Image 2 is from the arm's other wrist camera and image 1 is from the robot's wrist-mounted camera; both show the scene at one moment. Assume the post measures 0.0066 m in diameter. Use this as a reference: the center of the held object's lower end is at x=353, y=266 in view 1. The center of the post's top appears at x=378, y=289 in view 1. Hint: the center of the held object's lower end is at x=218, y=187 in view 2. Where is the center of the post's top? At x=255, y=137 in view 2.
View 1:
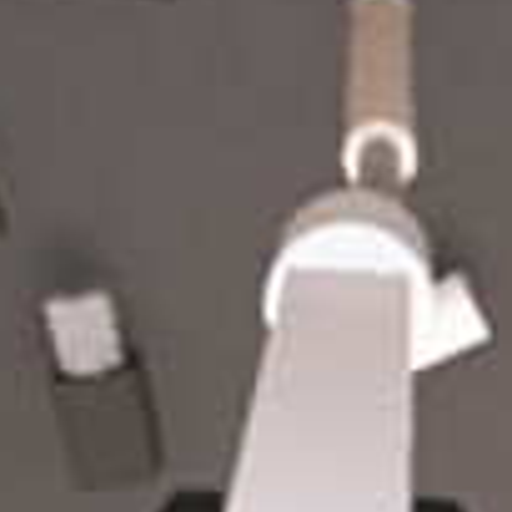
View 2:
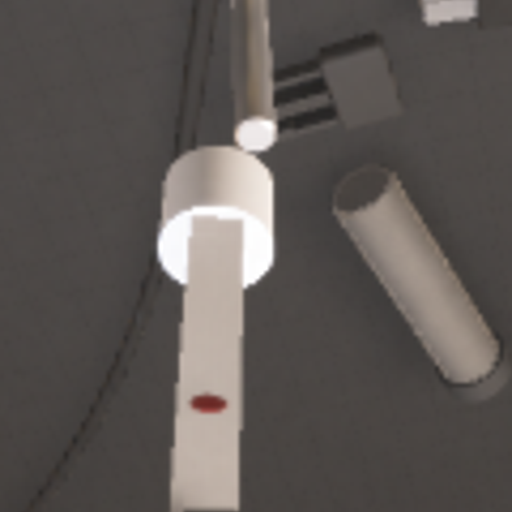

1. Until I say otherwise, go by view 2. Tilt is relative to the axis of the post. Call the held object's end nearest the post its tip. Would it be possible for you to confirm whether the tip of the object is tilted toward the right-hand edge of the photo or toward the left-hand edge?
It is tilted toward the right-hand edge.
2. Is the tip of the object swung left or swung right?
It's swung right.
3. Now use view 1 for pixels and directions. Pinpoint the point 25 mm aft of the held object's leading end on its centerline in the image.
x=344, y=339
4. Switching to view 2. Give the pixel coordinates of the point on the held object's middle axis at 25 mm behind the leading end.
x=213, y=302
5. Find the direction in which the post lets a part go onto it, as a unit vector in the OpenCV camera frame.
[-0.07, -0.64, 0.76]
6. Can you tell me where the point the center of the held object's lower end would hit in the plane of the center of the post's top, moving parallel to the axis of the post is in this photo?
x=218, y=151
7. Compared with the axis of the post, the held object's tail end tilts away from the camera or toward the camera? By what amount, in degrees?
1.2° away
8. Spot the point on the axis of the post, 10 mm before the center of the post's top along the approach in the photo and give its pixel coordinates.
x=257, y=175
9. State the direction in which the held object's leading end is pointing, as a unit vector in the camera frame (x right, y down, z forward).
[-0.03, -0.66, 0.75]
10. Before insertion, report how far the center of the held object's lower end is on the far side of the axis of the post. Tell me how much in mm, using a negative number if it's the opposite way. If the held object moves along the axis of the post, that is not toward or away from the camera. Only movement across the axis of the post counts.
2.5
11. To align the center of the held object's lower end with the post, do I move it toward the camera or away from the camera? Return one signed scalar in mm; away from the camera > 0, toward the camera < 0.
-2.5
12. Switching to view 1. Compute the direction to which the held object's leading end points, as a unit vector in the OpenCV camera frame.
[0.04, -0.42, 0.90]
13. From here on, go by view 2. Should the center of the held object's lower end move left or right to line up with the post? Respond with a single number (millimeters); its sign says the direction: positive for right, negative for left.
6.0
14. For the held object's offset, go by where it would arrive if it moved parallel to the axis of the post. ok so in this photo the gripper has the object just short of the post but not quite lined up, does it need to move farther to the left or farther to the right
farther to the right
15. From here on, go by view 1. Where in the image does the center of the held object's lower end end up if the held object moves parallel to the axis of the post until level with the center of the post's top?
x=354, y=239
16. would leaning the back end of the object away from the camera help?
yes
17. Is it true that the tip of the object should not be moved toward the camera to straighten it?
No
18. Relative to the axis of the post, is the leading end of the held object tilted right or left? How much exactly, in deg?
1.3° right
